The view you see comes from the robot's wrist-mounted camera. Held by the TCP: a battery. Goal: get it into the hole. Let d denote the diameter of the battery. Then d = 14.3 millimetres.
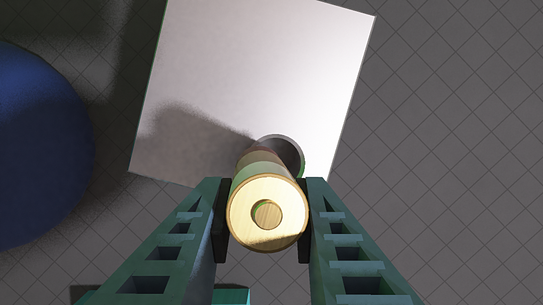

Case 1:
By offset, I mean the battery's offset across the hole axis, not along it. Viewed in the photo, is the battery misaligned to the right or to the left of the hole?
Left
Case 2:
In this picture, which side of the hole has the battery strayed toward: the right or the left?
It has strayed toward the left.
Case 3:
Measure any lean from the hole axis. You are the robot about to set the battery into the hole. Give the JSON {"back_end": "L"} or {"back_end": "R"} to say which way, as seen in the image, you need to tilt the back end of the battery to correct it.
{"back_end": "L"}
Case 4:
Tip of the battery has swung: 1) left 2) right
1
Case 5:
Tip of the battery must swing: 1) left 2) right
2
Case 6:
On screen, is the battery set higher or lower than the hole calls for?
lower
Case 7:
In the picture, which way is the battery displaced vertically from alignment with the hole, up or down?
Down
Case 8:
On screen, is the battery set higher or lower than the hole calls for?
lower
